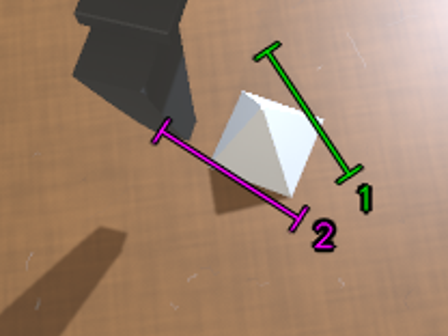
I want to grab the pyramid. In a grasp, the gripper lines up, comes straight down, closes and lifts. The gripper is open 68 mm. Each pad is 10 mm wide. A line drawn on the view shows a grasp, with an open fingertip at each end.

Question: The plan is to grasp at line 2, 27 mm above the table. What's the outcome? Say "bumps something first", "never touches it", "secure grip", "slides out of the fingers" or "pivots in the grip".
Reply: never touches it
